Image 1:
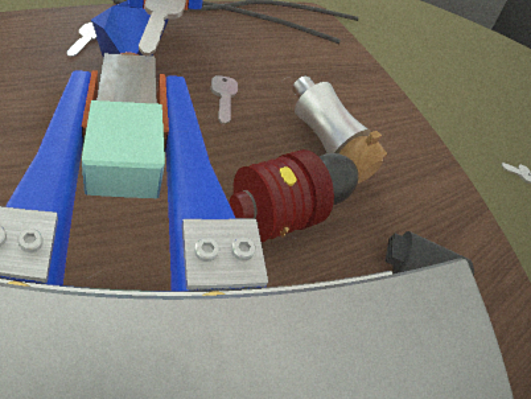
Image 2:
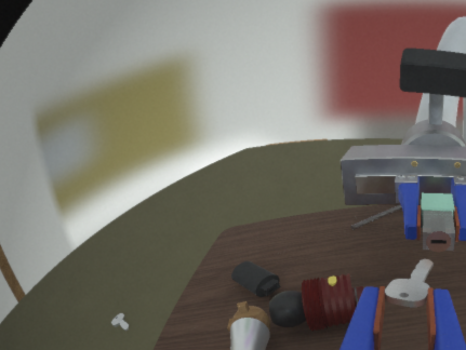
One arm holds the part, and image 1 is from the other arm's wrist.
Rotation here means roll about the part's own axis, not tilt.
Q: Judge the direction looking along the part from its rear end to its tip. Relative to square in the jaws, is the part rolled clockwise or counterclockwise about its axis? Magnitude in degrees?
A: Clockwise, 1°
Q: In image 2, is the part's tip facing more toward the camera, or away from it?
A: Away
